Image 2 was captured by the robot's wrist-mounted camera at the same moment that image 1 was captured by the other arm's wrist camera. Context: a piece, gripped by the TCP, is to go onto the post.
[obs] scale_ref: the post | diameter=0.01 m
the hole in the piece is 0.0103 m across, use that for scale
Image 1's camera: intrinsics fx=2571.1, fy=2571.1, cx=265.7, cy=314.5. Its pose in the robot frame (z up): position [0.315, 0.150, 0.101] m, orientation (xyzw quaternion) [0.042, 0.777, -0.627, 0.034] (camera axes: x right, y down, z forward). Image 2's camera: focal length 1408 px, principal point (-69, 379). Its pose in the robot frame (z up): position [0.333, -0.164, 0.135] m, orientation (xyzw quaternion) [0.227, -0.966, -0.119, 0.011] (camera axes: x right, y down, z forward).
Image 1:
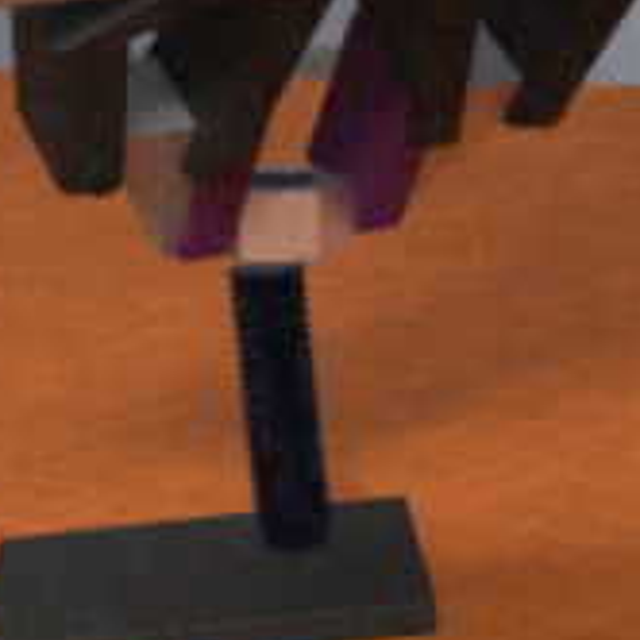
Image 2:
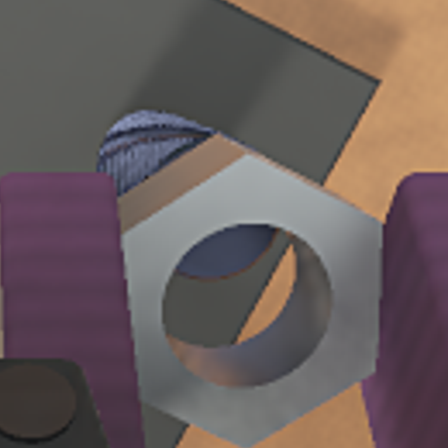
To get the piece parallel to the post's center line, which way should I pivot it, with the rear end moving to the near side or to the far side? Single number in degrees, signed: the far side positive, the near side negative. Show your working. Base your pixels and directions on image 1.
If it were straight, the piece would be seen about 79° from end-on
It's seen about 76° from end-on
Its rear end leans 79 - 76 = 3° to the near side, so its leading end points to the far side
Final answer: 3
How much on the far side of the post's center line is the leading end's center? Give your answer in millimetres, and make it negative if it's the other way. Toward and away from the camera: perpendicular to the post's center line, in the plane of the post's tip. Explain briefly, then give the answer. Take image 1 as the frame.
Leading end at (277, 248), post at (265, 266)
Gap along the axis ≈ 2.7 mm
Pushed straight on, it lands at (280, 269)
Its miss has a component of 5.3 px to the near side
Scale that way ≈ 1.59 px/mm
Offset = 5.3 / 1.59 = 3.3 mm
Final answer: -3.3
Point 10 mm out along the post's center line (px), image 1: (256, 186)
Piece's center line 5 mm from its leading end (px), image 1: (276, 207)
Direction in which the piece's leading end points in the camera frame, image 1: [0.02, 0.97, 0.26]
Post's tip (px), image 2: (211, 210)
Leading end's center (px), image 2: (217, 272)
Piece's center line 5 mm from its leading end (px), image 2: (234, 292)
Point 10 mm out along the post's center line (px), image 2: (238, 230)
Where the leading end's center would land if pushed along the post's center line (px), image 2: (210, 266)
